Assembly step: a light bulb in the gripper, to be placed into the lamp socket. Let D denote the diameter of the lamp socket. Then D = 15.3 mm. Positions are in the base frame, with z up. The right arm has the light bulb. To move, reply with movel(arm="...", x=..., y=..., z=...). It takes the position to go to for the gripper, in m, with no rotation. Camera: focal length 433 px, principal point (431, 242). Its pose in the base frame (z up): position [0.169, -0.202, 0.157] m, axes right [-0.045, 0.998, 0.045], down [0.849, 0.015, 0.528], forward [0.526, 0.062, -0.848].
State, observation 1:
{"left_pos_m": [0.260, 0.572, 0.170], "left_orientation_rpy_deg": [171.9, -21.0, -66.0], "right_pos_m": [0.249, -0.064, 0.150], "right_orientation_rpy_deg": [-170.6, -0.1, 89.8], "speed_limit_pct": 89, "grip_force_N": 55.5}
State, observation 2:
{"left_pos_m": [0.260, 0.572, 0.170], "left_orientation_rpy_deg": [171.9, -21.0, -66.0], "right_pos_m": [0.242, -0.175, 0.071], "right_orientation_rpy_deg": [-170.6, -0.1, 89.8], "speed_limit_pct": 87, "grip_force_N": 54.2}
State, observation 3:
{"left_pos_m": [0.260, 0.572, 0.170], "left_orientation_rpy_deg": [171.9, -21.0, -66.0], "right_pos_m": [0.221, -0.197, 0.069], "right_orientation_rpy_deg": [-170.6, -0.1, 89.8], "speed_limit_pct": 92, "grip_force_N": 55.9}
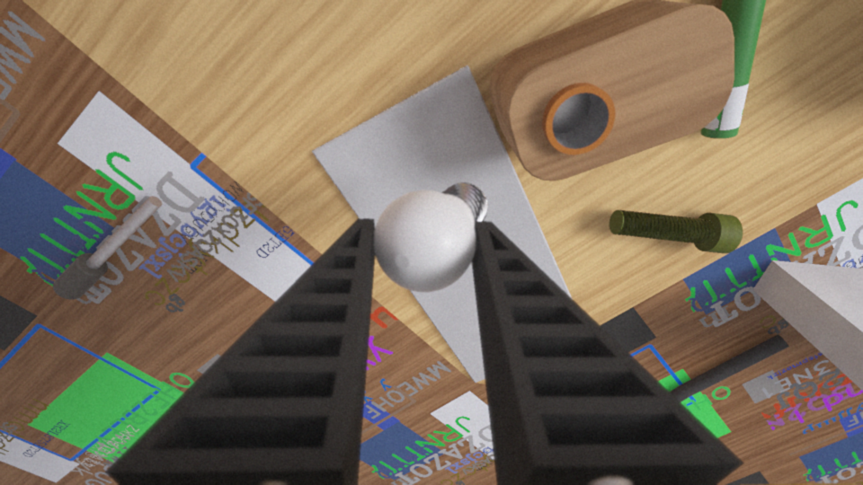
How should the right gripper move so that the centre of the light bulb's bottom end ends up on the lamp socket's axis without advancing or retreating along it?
movel(arm="right", x=0.197, y=-0.168, z=0.069)
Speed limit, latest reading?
92%
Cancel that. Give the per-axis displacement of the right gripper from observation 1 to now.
[-0.028, -0.133, -0.081]
